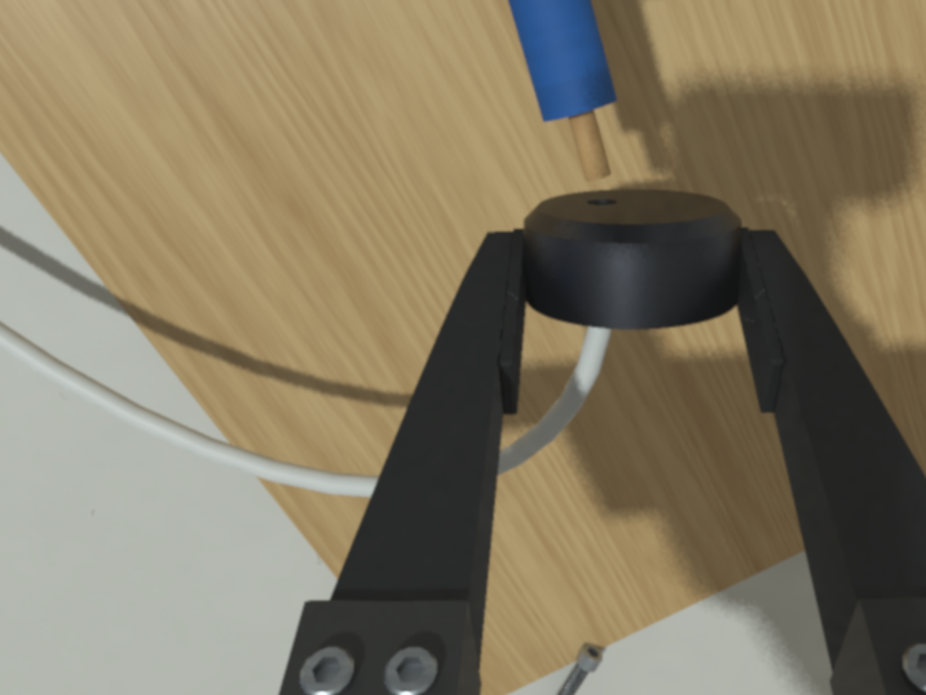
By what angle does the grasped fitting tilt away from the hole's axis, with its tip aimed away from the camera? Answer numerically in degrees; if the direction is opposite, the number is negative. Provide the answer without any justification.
1
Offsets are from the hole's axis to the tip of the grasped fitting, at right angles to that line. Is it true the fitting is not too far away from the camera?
Yes
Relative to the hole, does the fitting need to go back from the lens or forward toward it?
Back from the lens, 2 mm.
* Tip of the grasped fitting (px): (598, 177)
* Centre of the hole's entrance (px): (601, 202)
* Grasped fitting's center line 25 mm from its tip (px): (557, 28)
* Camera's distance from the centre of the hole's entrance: 14.6 cm
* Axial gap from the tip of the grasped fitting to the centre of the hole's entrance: 0.005 m
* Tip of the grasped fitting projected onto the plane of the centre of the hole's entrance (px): (598, 204)
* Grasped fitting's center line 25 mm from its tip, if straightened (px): (597, 22)
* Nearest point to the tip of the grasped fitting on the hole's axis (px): (601, 175)
